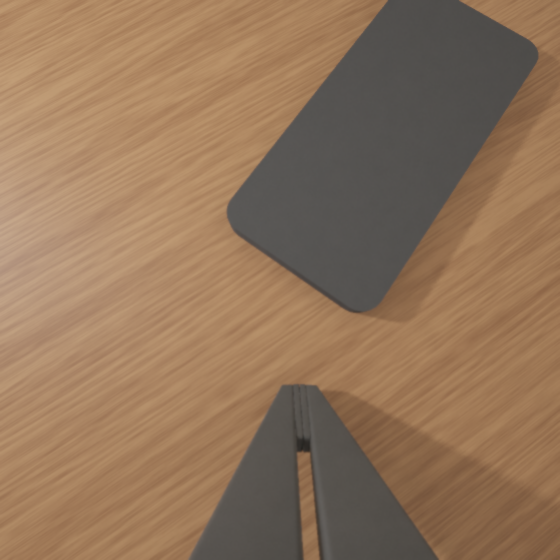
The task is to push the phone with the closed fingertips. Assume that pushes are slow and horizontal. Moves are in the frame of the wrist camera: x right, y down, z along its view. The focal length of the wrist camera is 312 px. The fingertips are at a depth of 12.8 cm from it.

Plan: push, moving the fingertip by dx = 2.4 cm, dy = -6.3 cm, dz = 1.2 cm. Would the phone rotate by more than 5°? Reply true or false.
false

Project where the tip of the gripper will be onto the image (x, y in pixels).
(351, 241)

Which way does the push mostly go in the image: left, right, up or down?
up

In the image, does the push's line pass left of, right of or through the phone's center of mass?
Through it
